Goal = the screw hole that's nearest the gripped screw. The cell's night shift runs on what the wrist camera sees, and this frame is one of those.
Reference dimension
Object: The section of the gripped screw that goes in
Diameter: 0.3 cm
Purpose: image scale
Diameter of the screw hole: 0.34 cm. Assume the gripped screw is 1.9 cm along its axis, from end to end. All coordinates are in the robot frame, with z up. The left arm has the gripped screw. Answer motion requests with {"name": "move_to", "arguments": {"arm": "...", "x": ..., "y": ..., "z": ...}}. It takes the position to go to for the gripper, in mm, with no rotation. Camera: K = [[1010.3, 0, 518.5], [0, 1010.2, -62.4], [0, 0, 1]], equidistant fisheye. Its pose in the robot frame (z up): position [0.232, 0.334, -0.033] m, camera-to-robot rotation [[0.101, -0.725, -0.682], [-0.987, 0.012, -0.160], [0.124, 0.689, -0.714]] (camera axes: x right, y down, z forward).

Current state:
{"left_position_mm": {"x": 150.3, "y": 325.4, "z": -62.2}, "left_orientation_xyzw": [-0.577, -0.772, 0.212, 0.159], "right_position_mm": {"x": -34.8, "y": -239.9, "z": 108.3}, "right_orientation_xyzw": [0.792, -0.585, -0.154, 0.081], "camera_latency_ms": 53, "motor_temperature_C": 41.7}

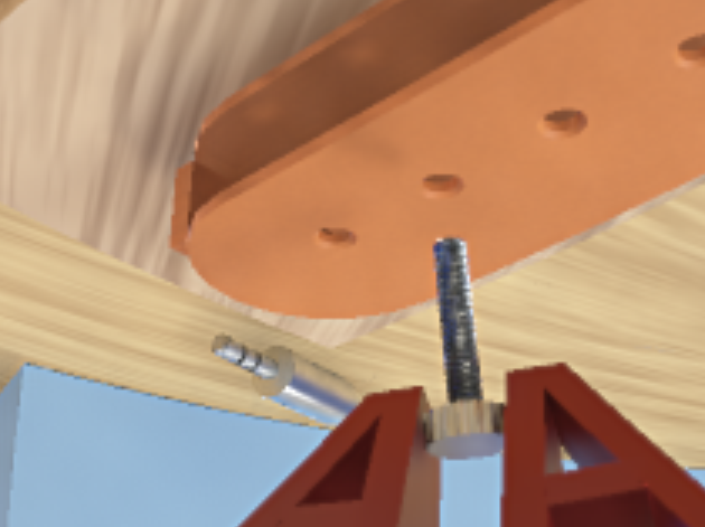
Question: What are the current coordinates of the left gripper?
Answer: {"x": 150.3, "y": 325.4, "z": -62.2}
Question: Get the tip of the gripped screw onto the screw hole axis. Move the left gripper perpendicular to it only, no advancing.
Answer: {"name": "move_to", "arguments": {"arm": "left", "x": 149.2, "y": 325.6, "z": -62.2}}
